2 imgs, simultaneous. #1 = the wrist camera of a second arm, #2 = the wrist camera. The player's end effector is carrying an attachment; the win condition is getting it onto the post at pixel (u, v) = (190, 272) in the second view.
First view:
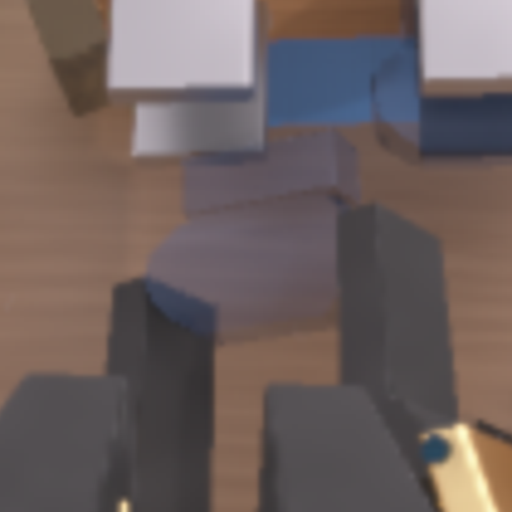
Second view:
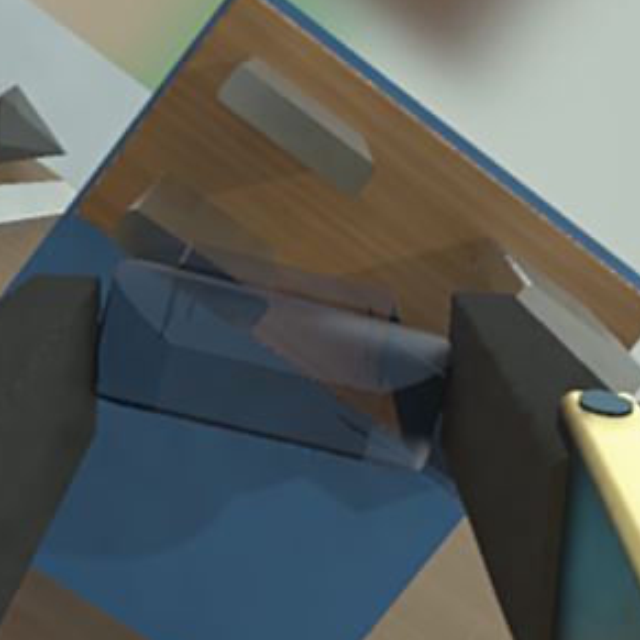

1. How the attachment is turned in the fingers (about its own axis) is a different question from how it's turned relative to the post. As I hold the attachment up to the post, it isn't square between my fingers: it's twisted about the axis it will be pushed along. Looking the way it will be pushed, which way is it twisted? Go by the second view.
Clockwise
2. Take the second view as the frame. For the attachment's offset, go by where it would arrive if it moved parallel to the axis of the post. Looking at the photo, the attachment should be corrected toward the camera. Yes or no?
Yes
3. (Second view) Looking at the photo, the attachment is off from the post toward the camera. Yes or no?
No
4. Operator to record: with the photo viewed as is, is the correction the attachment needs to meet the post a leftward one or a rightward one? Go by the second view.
Leftward
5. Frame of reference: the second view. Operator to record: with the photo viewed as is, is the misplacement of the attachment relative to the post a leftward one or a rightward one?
Rightward
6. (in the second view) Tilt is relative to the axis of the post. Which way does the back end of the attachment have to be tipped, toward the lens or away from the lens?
Toward the lens
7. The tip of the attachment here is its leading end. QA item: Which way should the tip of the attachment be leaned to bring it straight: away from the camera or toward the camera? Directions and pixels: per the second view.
The tip should be leaned 2° away from the camera.
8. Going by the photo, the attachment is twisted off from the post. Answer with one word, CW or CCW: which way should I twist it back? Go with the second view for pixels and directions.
CW
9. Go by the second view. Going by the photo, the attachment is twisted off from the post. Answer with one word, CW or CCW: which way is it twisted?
CCW
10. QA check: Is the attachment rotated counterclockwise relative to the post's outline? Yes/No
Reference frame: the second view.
Yes
